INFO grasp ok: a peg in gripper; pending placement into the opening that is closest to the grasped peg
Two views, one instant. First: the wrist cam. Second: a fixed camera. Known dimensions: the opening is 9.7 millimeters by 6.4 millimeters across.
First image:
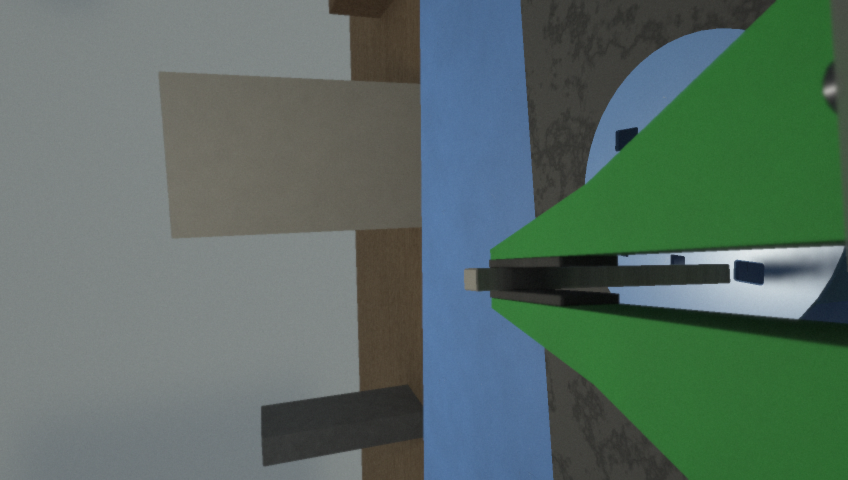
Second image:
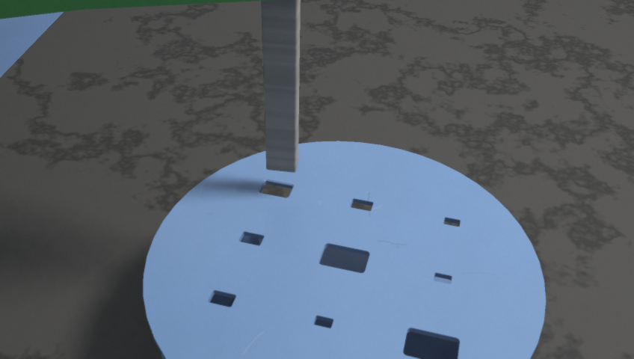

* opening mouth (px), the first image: [748, 272]
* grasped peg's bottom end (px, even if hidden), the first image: [718, 273]
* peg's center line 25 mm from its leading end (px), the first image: [652, 275]
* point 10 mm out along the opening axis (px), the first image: [724, 274]
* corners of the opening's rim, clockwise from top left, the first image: [735, 260], [763, 264], [762, 284], [734, 279]
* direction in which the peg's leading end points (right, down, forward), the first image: [0.96, 0.00, 0.29]
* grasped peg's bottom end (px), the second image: [282, 165]
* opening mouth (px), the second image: [276, 188]
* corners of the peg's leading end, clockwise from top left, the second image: [270, 158], [297, 161], [294, 172], [267, 169]
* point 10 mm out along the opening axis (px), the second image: [275, 164]
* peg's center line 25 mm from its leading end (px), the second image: [281, 101]
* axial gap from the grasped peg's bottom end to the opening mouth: 10 mm
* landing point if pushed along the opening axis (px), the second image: [283, 189]
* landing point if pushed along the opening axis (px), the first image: [741, 271]
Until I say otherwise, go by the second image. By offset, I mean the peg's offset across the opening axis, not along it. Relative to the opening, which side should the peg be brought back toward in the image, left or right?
Left
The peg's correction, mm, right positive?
-2 mm
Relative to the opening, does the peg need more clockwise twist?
Yes.
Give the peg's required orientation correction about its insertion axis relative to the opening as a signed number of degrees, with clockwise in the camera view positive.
8°
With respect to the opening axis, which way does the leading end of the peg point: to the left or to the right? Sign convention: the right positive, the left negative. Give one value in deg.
-1
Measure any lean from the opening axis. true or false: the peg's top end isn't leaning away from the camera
true
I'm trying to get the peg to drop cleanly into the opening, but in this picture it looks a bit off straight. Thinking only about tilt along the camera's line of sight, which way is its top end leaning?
Toward the camera
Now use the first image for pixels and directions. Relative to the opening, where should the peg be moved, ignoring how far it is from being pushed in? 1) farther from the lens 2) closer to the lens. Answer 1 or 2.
2
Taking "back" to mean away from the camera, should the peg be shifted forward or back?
forward
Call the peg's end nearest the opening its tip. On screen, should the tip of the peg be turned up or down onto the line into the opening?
up
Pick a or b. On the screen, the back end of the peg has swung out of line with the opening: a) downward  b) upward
b
